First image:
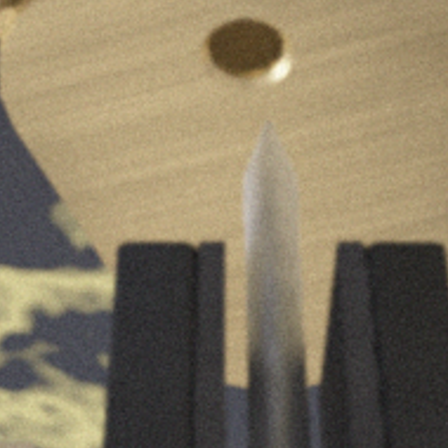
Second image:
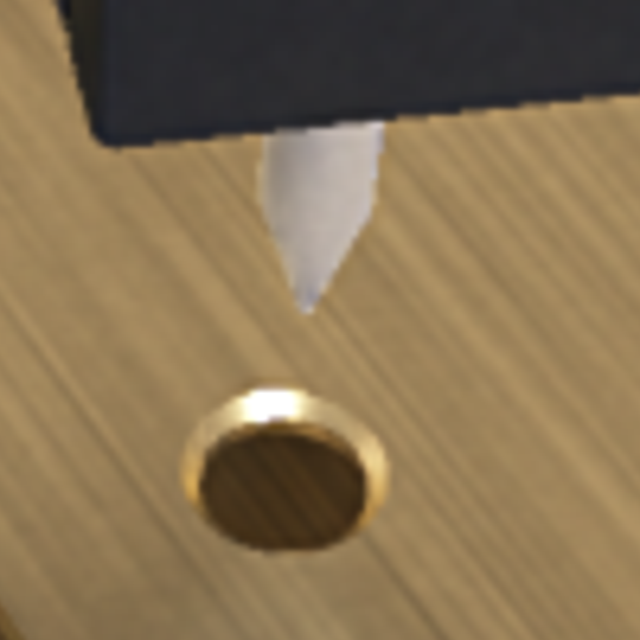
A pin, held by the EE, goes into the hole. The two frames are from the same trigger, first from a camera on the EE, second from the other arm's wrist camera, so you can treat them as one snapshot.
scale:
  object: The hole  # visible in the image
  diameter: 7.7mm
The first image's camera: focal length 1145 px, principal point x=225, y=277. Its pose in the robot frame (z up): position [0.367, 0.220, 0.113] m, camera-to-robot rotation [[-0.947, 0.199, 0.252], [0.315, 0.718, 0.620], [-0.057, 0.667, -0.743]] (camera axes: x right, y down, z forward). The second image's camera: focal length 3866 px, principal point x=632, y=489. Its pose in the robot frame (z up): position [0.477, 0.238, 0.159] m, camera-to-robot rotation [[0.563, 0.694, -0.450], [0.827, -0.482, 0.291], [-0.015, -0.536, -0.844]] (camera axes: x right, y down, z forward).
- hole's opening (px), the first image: x=246, y=54
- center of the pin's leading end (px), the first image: x=268, y=123
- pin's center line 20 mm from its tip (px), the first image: x=274, y=288
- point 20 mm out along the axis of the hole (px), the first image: x=249, y=204
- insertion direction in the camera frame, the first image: [0.00, -0.78, 0.62]
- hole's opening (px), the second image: x=284, y=472
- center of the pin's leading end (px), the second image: x=304, y=307
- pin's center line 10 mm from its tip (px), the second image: x=320, y=151
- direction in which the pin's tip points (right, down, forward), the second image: [-0.13, 0.61, 0.78]
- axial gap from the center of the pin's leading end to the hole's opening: 9.0 mm
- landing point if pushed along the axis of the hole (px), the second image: x=291, y=435
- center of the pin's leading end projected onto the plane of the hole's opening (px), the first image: x=266, y=60
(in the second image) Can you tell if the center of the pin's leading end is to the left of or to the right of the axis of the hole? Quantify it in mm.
0.1 mm right
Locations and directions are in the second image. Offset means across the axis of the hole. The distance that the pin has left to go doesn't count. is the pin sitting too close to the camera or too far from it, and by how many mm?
too far from the camera, 2.2 mm
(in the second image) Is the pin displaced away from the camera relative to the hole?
Yes
